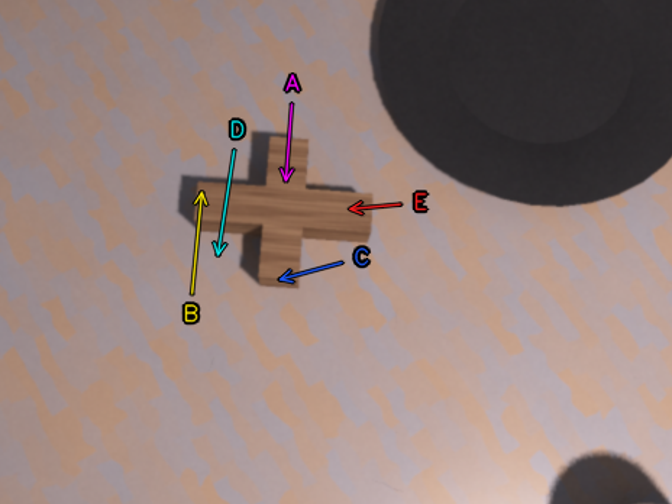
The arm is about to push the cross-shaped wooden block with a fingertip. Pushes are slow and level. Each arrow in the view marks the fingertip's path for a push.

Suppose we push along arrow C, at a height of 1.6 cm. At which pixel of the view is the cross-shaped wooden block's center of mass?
(284, 212)

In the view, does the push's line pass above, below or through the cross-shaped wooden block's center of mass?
Below it

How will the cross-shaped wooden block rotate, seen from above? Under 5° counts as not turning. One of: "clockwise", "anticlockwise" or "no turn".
clockwise
